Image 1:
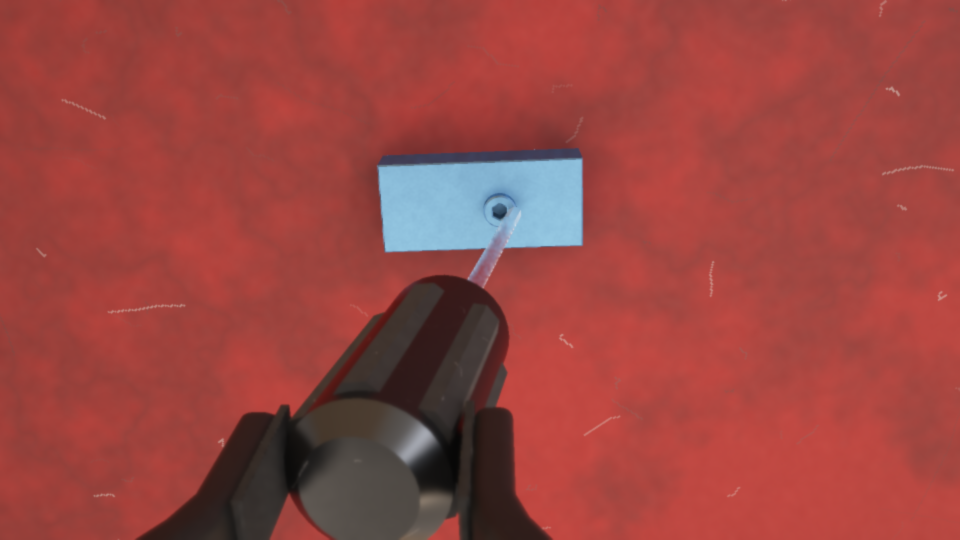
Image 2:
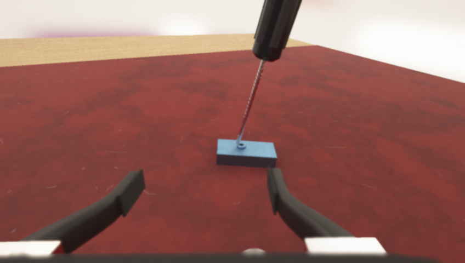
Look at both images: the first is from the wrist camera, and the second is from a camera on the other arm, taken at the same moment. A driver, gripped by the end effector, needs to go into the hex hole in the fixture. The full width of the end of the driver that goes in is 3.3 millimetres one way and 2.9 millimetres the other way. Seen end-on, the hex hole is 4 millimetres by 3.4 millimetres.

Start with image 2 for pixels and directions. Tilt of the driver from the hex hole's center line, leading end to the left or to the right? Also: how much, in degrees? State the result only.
9° left
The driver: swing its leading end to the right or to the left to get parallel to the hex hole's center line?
right
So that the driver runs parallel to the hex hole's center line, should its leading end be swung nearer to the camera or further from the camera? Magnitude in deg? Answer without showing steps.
1° nearer
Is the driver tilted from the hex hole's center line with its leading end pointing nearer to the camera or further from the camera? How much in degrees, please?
1° further
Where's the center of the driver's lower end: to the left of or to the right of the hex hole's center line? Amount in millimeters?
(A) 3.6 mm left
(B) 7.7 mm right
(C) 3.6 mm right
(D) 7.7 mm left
A
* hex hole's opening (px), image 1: (499, 211)
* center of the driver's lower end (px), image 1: (514, 212)
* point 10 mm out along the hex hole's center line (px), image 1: (500, 223)
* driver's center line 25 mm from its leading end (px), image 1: (498, 242)
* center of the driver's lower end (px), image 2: (237, 143)
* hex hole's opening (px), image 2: (241, 144)
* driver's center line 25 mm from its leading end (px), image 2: (245, 118)
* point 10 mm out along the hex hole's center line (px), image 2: (242, 134)
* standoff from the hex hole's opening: 0.4 mm
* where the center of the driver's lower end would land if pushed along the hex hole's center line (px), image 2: (237, 144)
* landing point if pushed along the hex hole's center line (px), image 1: (514, 212)
